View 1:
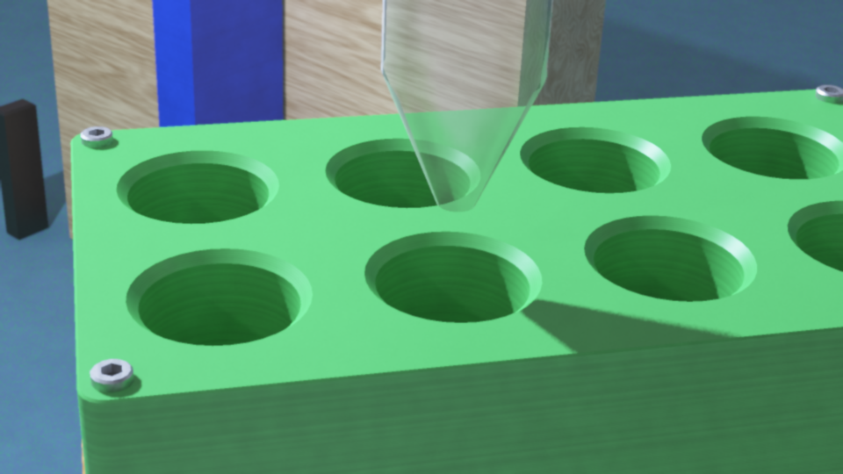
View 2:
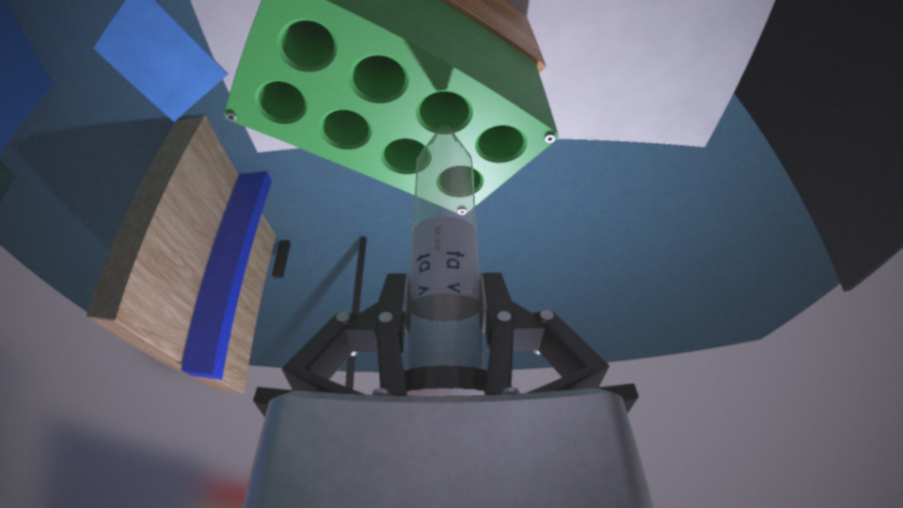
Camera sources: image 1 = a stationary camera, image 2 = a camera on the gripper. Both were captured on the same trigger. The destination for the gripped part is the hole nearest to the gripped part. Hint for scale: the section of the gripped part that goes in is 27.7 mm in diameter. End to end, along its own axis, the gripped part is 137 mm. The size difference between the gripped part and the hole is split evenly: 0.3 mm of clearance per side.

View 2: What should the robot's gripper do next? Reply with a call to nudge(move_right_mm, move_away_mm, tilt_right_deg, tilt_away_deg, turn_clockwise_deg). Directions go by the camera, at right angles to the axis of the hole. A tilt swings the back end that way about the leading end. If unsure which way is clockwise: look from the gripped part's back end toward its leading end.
nudge(-0.1, -0.2, 0, 0, 0)
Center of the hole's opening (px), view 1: (453, 274)
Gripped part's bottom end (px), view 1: (456, 202)
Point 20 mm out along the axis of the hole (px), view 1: (459, 176)
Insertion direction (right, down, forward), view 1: [-0.04, 0.87, 0.48]
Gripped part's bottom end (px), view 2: (444, 130)
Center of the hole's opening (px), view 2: (444, 113)
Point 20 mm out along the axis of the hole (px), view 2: (444, 136)
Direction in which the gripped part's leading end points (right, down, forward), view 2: [-0.01, -0.85, 0.53]
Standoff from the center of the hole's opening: 14.7 mm
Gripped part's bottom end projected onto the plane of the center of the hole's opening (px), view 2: (444, 113)
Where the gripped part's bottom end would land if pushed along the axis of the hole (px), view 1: (451, 274)
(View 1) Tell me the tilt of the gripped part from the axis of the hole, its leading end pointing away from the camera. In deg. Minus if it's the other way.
-0.5
